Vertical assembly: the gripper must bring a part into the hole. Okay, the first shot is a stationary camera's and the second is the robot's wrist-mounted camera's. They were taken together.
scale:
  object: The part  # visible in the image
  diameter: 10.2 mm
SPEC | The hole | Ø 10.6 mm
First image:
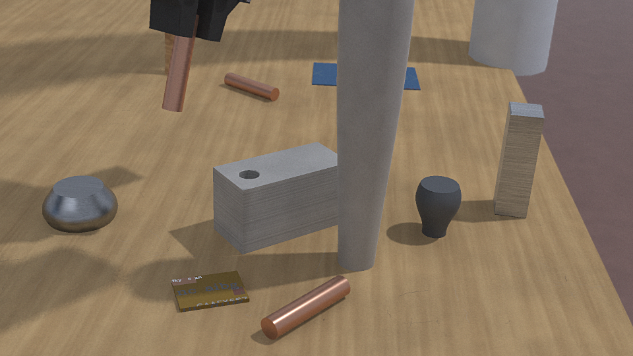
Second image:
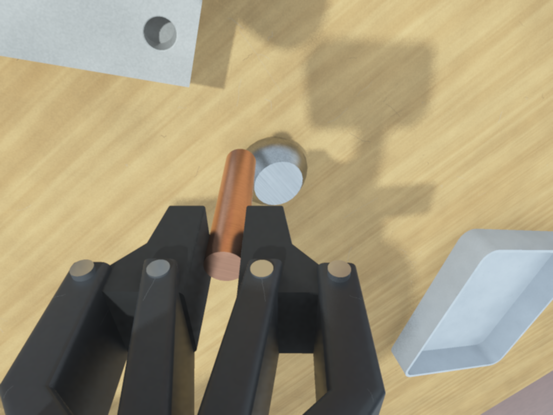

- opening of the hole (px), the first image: [249, 174]
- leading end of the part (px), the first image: [172, 109]
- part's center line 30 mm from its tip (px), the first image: [182, 49]
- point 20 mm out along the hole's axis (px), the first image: [249, 137]
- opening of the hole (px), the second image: [160, 34]
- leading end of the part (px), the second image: [240, 162]
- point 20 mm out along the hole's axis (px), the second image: [164, 49]
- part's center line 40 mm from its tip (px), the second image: [227, 244]
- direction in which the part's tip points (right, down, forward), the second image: [0.01, -0.62, 0.79]
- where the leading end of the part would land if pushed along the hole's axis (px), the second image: [224, 125]
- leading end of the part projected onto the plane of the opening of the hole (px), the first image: [173, 164]
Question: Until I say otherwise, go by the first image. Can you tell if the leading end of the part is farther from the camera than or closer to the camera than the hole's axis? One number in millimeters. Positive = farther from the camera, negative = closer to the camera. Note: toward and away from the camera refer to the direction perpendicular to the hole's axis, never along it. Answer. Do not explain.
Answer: +12.5
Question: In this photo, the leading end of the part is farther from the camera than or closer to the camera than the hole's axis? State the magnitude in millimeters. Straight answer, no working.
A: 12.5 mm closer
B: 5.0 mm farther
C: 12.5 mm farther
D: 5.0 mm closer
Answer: C
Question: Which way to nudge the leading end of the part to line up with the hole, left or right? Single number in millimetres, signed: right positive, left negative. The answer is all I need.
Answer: +37.9
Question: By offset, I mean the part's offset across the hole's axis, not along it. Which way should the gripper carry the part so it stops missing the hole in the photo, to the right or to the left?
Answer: It should carry it to the right.
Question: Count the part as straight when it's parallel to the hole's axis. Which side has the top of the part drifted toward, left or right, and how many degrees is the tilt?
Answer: Right, 11°
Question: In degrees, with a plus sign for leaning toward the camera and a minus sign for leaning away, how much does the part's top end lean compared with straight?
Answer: -14°
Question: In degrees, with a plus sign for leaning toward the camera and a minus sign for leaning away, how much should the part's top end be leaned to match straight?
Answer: +14°
